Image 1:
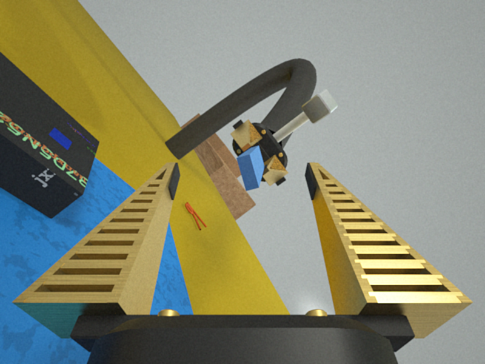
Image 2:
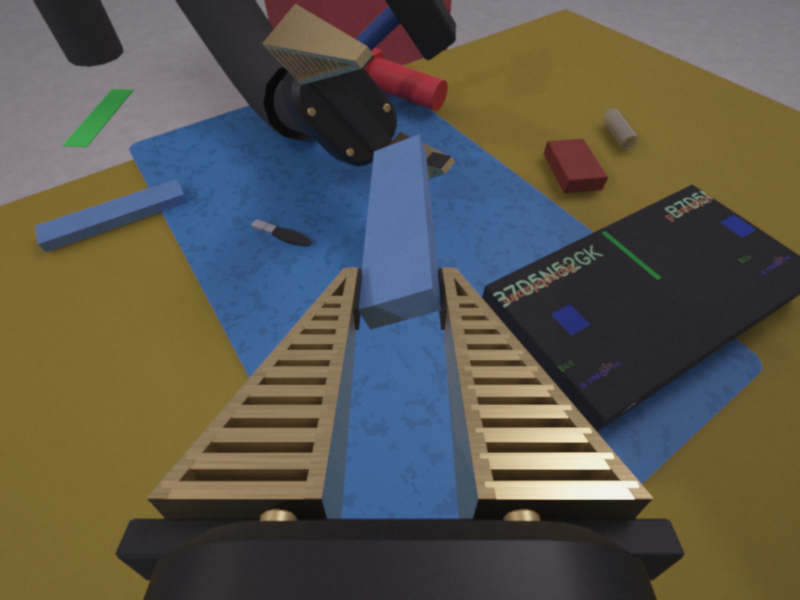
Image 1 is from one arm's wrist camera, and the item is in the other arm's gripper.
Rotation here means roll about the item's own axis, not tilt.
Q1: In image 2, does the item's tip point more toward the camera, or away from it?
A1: Away
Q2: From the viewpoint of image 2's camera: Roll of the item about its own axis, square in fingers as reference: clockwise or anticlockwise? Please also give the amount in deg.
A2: Anticlockwise, 21 degrees
